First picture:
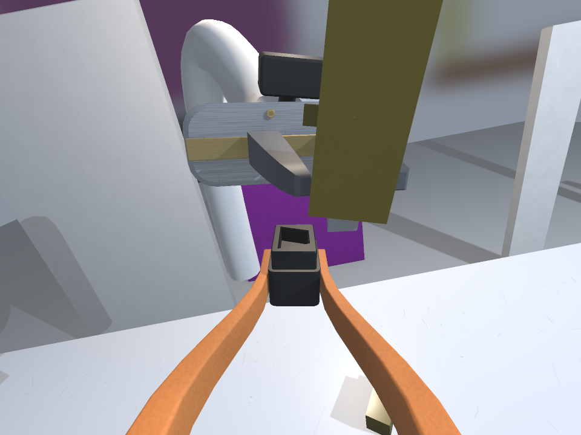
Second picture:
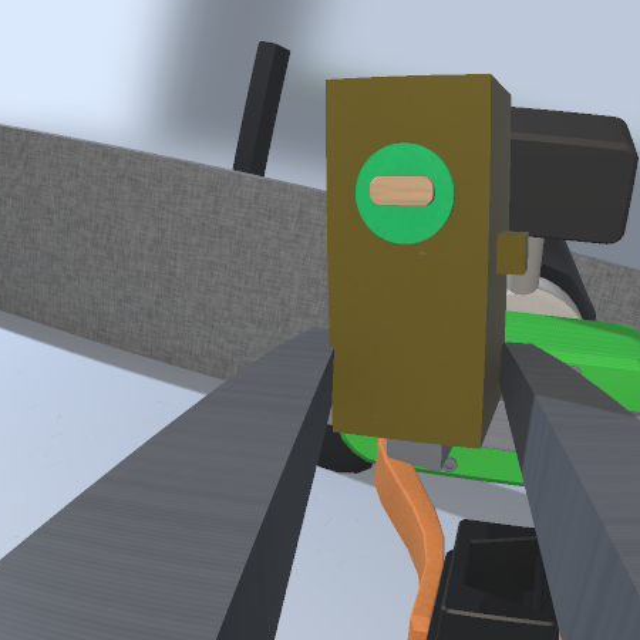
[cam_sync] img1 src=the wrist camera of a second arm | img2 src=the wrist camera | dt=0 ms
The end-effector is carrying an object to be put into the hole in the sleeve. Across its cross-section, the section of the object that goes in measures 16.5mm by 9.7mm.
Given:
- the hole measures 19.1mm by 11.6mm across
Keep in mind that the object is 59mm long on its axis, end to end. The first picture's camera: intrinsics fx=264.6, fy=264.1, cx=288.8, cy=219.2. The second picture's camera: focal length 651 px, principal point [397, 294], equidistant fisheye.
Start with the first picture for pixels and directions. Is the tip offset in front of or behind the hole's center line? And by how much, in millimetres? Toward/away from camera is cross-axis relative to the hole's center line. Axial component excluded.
12.1 mm in front

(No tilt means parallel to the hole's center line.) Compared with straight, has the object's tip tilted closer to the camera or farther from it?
Farther from the camera.

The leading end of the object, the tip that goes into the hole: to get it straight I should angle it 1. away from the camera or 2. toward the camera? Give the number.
2

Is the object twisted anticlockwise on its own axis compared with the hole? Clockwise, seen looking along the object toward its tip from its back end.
no

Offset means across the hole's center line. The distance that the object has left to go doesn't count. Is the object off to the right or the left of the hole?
It's off to the right.

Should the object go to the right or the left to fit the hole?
It should go to the left.

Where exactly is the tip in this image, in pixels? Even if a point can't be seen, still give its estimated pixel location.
[340, 222]

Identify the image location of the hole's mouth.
[294, 236]

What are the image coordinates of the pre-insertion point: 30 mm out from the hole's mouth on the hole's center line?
[293, 163]

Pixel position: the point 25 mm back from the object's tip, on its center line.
[352, 149]

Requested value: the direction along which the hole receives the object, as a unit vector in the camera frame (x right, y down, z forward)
[0.02, 0.92, 0.39]

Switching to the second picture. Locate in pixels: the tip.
[423, 449]

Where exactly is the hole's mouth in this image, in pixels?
[505, 566]

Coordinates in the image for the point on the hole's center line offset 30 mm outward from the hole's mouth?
[535, 393]

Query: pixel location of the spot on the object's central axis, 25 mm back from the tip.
[425, 304]

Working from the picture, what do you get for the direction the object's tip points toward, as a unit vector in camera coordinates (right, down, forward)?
[0.00, 0.98, 0.20]

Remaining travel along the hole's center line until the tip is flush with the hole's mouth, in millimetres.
11.9 mm

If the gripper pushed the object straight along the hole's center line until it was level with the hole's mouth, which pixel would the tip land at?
[417, 507]

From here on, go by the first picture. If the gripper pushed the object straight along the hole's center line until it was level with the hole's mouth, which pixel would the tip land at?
[339, 253]

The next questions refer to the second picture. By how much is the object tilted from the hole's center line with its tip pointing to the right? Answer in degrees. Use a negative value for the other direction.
4
